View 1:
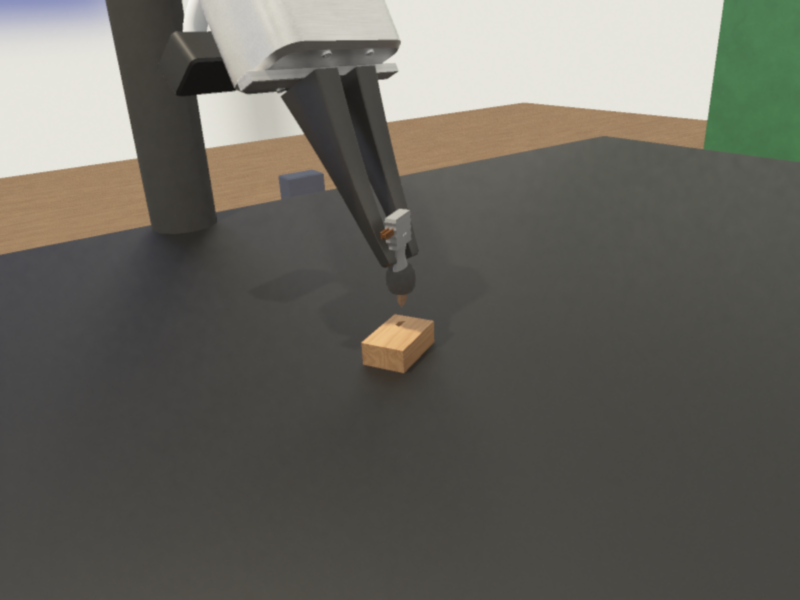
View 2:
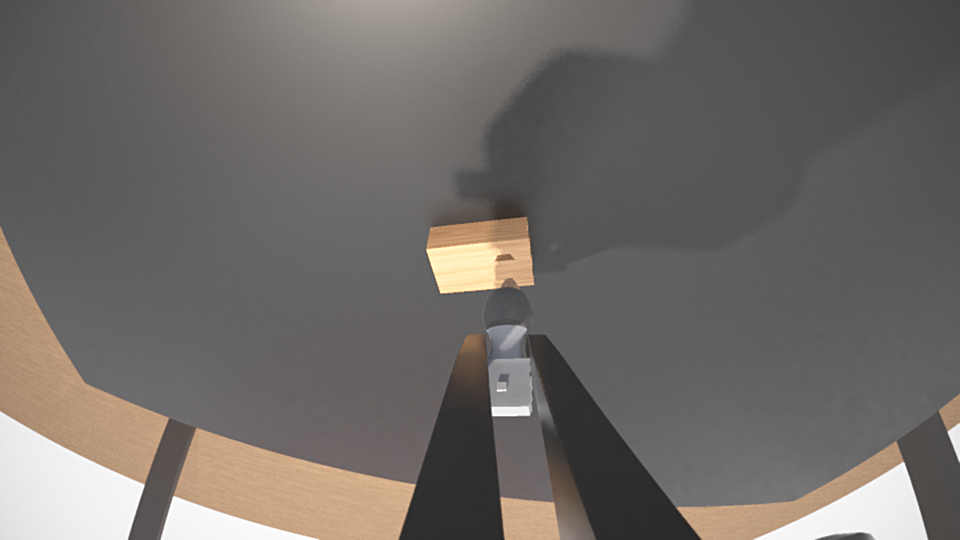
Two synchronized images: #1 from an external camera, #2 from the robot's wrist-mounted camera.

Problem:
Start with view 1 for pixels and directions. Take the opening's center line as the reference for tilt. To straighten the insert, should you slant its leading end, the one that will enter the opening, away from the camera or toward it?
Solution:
toward
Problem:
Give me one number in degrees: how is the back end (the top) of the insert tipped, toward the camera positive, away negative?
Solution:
+3°
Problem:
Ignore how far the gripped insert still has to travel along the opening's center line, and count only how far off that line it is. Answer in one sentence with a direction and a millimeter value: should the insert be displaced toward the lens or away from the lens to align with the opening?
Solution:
It should be displaced 1.0 mm toward the lens.
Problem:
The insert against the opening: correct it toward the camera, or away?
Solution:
toward the camera
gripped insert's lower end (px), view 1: (402, 305)
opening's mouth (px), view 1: (399, 323)
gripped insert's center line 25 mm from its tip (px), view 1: (400, 265)
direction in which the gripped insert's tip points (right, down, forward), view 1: [0.04, 0.89, 0.45]
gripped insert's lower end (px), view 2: (509, 279)
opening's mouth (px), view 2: (504, 257)
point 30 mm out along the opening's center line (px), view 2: (504, 315)
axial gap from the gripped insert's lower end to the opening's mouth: 11.2 mm
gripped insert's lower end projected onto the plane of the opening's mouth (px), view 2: (509, 259)
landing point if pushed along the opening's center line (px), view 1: (403, 322)
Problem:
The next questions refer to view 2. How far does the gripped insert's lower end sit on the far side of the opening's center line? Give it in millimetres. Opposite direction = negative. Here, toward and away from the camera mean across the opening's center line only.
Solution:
+1.1
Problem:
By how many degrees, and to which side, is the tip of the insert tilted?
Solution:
3° to the right
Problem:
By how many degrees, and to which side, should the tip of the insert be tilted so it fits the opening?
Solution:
3° to the left
